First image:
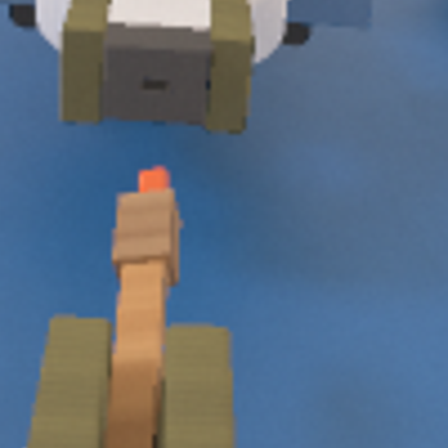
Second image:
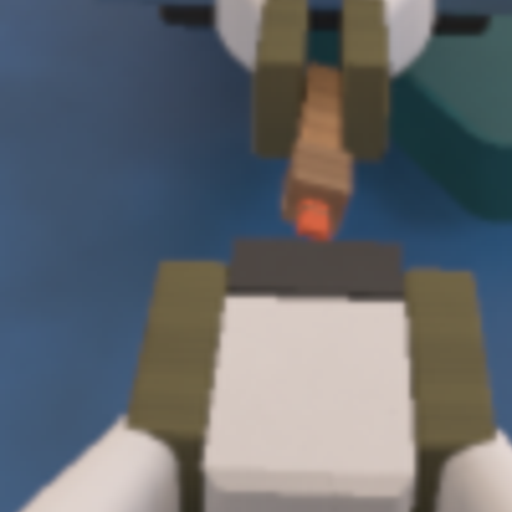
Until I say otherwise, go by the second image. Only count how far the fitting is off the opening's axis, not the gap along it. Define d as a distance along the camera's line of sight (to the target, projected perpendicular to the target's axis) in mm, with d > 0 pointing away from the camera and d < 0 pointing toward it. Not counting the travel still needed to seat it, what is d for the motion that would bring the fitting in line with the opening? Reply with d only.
-6.4
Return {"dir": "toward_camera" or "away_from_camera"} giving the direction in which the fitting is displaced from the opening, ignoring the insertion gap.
{"dir": "away_from_camera"}
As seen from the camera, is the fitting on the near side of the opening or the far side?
far
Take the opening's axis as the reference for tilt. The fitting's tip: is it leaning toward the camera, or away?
toward
